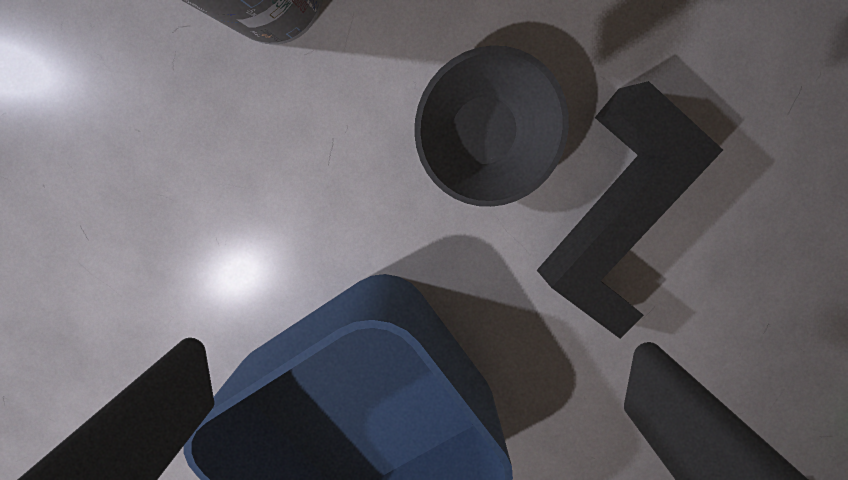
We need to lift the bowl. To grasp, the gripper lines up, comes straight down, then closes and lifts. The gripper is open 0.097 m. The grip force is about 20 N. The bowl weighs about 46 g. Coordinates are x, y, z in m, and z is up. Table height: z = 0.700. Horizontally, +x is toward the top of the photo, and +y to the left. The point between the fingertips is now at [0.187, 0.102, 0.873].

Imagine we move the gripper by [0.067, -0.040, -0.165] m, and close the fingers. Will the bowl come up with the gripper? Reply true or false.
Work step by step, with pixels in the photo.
Open fingertips: [407, 113] and [564, 115]
Their height above the table: 0.008 m
Way in: clear.
The fingers overlap it by 0.022 m from their tips.
Width at the pads: 0.085 m
Once gripped, the pads press on it about 35° from head-on.
Weight: about 46 g
Center of mass: [486, 131], 0.010 m horizontally from the middle of where it's gripped
The pads can hold that.
Answer: true
